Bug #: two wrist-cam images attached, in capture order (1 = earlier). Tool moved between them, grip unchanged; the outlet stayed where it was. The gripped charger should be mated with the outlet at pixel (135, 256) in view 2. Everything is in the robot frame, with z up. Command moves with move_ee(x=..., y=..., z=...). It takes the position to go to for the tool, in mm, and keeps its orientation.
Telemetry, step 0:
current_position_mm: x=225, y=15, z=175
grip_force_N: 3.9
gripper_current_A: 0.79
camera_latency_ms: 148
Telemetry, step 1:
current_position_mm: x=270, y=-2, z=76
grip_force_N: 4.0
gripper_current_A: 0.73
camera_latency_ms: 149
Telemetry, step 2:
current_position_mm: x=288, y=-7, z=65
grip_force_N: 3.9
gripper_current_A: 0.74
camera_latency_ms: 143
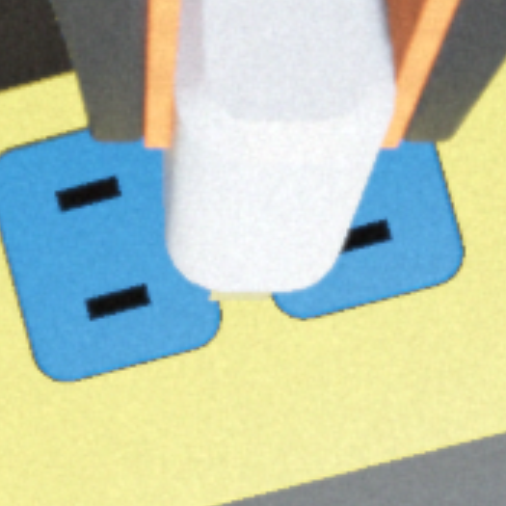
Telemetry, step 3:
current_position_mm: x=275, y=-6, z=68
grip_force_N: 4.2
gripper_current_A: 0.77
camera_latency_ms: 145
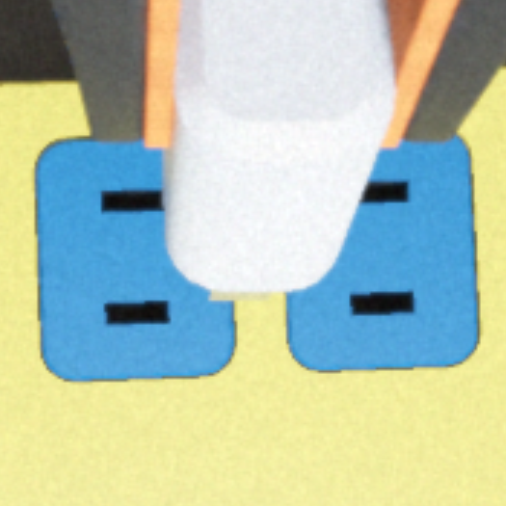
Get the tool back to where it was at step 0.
move_ee(x=225, y=15, z=175)
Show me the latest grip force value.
4.2 N
